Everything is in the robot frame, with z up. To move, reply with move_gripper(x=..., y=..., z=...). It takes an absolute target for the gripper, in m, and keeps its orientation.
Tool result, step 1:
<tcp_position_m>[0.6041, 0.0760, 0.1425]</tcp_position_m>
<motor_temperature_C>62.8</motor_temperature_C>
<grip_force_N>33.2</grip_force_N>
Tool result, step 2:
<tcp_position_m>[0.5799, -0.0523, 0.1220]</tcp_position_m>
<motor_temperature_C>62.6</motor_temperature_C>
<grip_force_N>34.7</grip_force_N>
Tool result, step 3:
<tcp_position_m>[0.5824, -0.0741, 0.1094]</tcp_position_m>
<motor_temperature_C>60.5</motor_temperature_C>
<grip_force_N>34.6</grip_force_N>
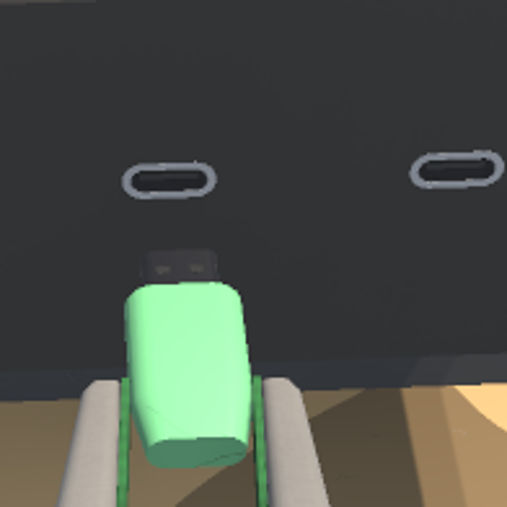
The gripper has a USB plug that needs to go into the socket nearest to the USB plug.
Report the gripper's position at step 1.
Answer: [0.6041, 0.0760, 0.1425]
